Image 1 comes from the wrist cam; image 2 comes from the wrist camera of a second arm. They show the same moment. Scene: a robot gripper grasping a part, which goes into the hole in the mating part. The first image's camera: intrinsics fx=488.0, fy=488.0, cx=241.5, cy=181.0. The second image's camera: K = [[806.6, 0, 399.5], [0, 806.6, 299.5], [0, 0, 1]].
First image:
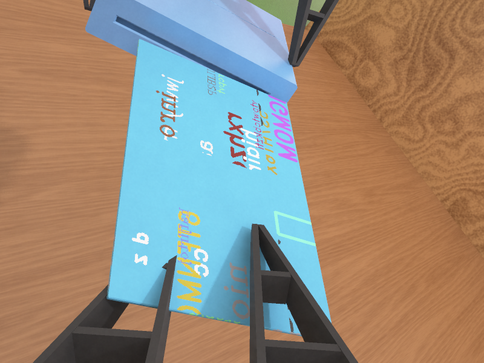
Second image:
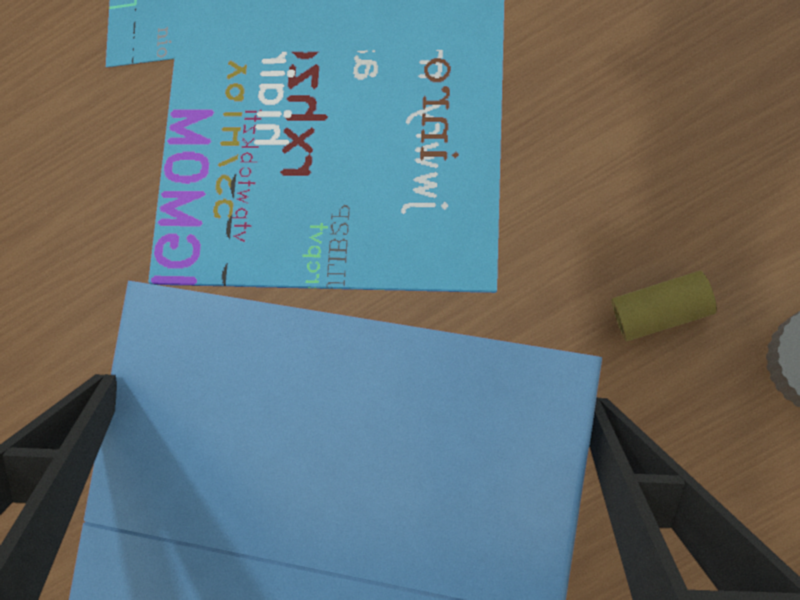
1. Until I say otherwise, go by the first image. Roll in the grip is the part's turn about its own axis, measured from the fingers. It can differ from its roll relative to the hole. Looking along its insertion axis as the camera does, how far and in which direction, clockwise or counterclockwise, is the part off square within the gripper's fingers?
It's 26° clockwise off square in the fingers.

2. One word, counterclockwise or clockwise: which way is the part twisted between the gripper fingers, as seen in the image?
clockwise

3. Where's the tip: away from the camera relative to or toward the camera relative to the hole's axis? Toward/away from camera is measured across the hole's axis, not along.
Away

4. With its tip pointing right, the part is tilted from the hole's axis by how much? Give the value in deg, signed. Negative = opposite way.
-4

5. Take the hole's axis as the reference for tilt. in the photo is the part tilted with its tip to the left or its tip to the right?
left

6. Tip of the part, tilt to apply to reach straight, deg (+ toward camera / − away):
-10°

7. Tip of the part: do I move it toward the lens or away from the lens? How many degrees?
Away from the lens, 10°

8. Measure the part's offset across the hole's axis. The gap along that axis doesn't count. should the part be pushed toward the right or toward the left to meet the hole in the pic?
toward the left

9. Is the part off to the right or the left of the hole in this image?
The right
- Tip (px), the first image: (217,73)
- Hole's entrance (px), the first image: (196,59)
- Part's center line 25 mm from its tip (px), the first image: (220,125)
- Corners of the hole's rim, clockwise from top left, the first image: (118,17), (267,93), (264,97), (116,22)
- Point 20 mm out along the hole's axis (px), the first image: (192,88)
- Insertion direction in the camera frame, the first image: [-0.02, -0.62, 0.78]
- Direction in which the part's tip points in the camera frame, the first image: [-0.07, -0.75, 0.66]
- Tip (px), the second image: (318,288)
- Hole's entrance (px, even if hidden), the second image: (364,320)
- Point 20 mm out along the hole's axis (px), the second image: (385,191)
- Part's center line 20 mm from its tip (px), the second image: (327,164)
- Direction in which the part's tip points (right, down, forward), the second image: [-0.05, 0.98, -0.21]
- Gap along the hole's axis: 3.7 mm
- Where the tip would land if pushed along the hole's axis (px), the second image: (314,312)
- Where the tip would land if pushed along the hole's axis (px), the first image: (217,68)
